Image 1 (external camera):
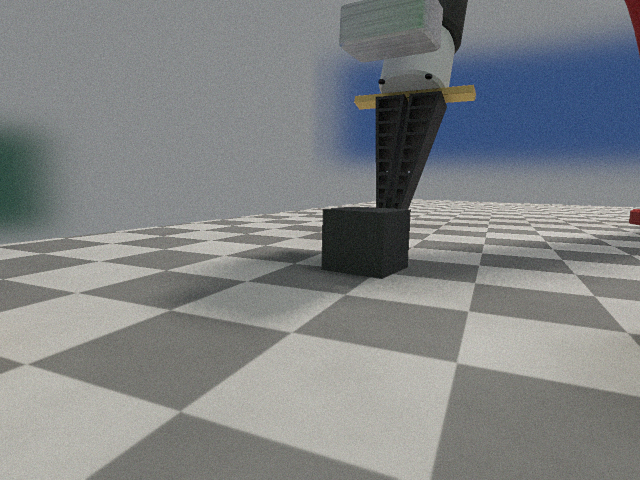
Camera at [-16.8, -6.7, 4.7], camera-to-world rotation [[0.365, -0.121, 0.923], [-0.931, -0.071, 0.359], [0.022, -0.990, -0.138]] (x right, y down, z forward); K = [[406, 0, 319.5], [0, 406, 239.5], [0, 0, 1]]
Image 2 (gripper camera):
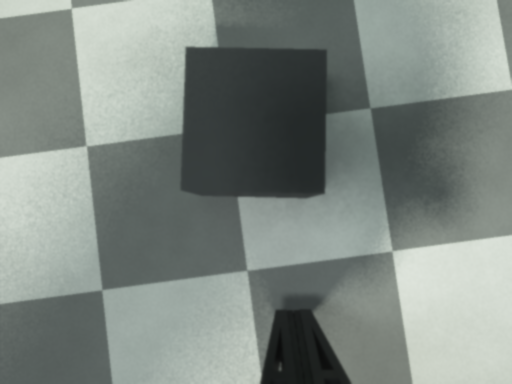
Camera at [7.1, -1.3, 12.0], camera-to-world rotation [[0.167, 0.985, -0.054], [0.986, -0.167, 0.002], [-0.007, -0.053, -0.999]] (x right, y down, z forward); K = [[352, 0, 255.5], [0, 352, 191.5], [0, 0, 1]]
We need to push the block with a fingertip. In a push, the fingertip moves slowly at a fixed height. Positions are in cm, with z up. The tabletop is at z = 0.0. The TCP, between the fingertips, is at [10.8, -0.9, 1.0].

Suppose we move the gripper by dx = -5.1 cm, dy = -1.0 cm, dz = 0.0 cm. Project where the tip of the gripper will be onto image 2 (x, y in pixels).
[232, 169]

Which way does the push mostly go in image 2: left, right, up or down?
up

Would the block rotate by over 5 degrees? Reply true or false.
true

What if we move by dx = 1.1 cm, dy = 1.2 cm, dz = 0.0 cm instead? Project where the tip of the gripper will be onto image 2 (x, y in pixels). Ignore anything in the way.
[338, 355]
